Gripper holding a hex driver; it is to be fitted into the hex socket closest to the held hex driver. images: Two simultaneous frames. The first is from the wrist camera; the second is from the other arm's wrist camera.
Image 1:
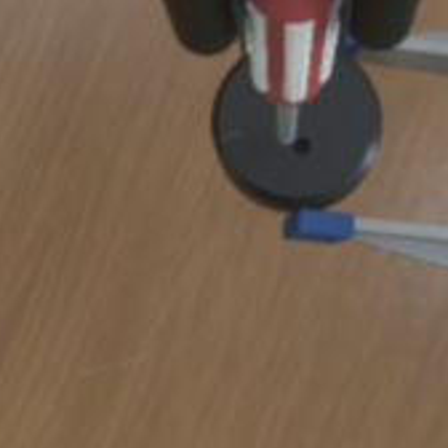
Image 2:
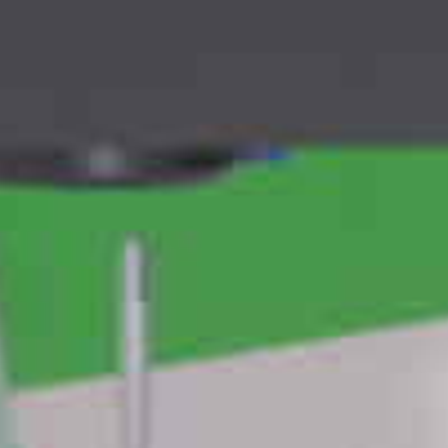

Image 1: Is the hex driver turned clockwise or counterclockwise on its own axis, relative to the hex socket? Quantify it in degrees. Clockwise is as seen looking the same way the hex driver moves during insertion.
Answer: Unclear from this view: somewhere between 16° clockwise and 21° counterclockwise. I'd look again from closer, or from another side.
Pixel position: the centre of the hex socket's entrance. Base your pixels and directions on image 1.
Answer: (302, 146)
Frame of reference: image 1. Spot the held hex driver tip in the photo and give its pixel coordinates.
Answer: (286, 136)
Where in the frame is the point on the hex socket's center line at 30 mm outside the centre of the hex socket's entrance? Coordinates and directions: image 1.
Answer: (304, 121)
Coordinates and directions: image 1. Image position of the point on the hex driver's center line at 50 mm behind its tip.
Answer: (288, 90)
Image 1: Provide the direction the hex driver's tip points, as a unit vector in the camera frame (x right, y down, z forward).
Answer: [0.01, 0.18, 0.98]
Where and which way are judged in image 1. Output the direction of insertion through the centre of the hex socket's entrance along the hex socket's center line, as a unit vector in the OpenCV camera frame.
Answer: [0.01, 0.19, 0.98]
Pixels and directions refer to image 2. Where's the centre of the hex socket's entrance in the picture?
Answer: (136, 178)
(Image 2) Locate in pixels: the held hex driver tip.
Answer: (132, 238)
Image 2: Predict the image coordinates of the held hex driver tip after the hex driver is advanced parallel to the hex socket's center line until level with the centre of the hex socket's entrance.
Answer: (133, 176)
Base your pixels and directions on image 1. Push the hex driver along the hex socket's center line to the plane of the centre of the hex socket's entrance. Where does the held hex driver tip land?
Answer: (286, 144)
